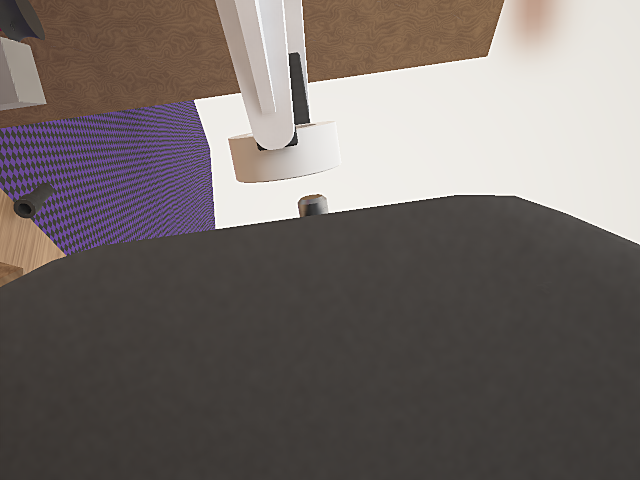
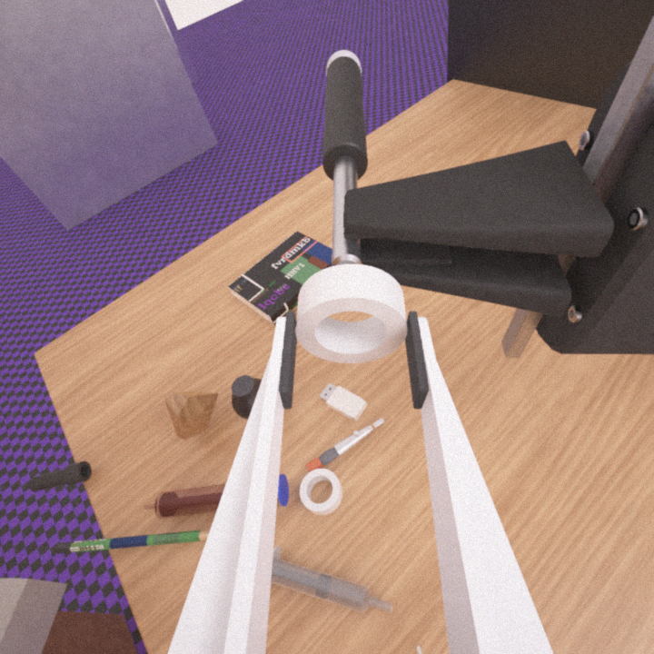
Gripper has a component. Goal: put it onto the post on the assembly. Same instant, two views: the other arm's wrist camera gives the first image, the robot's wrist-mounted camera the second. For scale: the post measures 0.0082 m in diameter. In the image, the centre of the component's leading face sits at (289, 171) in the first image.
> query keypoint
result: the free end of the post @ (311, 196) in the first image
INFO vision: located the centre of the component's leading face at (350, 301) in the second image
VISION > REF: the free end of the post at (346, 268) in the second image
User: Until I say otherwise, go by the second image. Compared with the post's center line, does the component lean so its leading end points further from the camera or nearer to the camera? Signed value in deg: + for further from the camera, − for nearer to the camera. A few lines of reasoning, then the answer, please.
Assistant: If it were straight, the component would be seen about 50° from end-on
It's seen about 49° from end-on
Its rear end leans 50 - 49 = 1° nearer to the camera, so its leading end points further from the camera
Answer: 1
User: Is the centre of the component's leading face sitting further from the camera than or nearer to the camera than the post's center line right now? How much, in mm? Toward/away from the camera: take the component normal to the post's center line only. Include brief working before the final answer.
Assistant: The second image: leading end at (350, 301), post at (346, 268)
The first image: leading end at (289, 171), post at (311, 196)
Let g be the gap along the axis, d the offset away from the second image's camera, and s the offset to the right in the second image
s ≈ 0.9 mm
In the second image it looks 8.9 mm out along the axis: 0.7 g + 0.71 d = 8.9
In the first image it looks -4.8 mm across the axis (right is positive): -0.99 d - 0.1 s = -4.8
Solving: g = 7.9 mm, d = 4.8 mm
Answer: 4.8 mm further
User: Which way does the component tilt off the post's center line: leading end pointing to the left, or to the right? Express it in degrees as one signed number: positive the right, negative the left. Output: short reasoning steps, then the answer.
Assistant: Leading end at (350, 301)
10 mm back along its center line: (351, 330)
If it were straight, that would be at (351, 330)
The difference has a component of 0.2 px to the left
At about 3.91 px/mm, that's 0.2 / 3.91 = 0.1 mm
Its rear end leans asin(0.1 / 10) = 1° that way, so its leading end points to the right
Answer: 1
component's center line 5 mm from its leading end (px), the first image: (285, 152)
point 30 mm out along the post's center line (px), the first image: (292, 82)
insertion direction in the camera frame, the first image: [0.15, 0.95, 0.29]
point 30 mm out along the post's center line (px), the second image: (348, 361)
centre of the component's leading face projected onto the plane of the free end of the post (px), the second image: (350, 279)
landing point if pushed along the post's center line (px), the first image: (294, 200)
